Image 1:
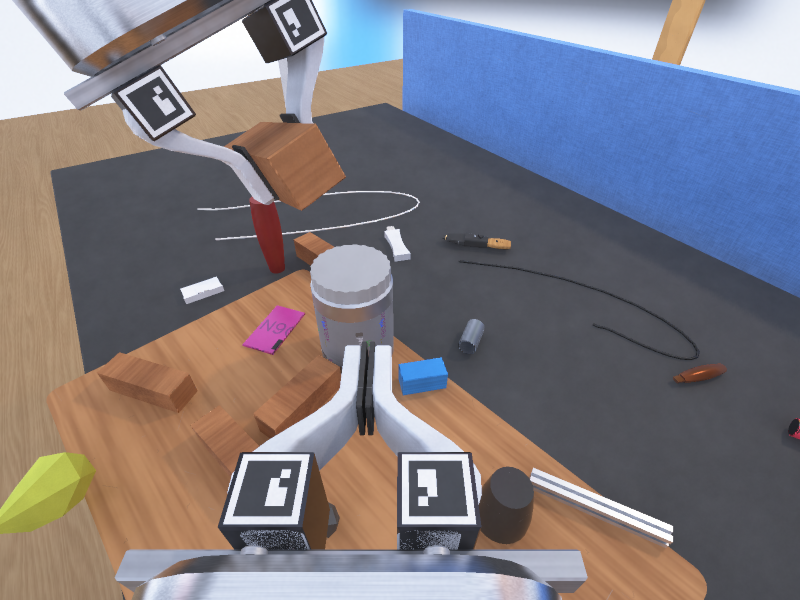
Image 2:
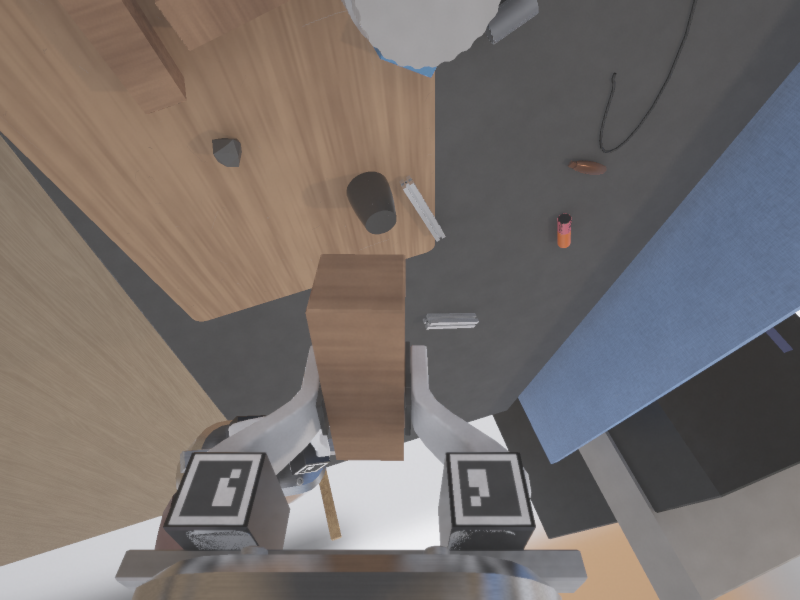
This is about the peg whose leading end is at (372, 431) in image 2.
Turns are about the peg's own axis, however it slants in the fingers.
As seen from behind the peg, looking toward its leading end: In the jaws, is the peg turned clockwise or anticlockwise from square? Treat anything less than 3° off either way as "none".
none
